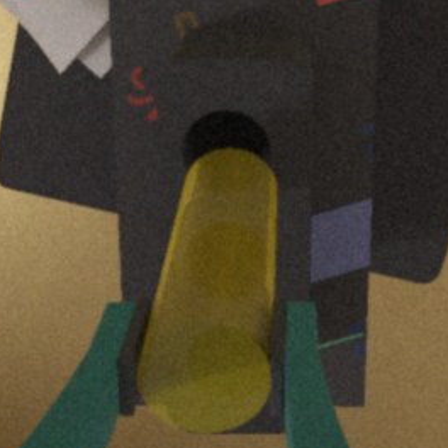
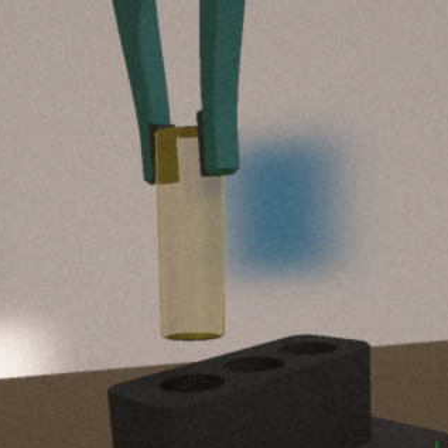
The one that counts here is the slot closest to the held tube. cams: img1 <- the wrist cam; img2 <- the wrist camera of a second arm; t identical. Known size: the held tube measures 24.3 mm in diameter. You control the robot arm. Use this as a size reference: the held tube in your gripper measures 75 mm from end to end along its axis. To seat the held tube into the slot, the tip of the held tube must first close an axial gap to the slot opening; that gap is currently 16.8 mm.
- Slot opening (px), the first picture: (226, 152)
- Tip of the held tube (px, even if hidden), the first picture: (231, 189)
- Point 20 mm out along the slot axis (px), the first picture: (220, 179)
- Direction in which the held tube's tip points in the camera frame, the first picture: [0.00, -0.31, 0.95]
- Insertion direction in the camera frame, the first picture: [0.00, -0.24, 0.97]
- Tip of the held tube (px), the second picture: (192, 336)
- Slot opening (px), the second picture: (192, 382)
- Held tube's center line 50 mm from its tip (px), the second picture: (189, 201)
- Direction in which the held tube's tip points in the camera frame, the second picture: [0.03, 0.99, 0.14]
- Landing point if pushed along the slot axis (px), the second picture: (196, 379)
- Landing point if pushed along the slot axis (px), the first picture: (235, 166)
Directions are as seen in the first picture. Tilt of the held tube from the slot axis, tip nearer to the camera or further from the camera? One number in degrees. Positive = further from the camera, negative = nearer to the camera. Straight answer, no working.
-4
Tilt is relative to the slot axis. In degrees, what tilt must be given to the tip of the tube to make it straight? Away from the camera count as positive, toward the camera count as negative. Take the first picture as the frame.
+4°
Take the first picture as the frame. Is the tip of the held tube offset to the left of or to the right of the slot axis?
Right
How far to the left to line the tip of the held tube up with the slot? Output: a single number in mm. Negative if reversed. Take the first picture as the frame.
3
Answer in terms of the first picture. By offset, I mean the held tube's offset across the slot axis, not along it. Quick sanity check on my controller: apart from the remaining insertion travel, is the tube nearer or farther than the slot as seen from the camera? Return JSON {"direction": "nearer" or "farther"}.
{"direction": "farther"}
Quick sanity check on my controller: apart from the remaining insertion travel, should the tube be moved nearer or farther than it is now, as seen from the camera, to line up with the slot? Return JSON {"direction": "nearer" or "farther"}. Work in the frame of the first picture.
{"direction": "nearer"}
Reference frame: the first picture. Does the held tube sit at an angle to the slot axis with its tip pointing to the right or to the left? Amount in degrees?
Left, 1°
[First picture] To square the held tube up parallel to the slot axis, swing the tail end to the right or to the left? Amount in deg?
Left, 1°
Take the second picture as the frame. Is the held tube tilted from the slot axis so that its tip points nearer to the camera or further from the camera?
Nearer
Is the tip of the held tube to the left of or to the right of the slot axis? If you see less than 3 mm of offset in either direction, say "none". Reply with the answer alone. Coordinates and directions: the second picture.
none
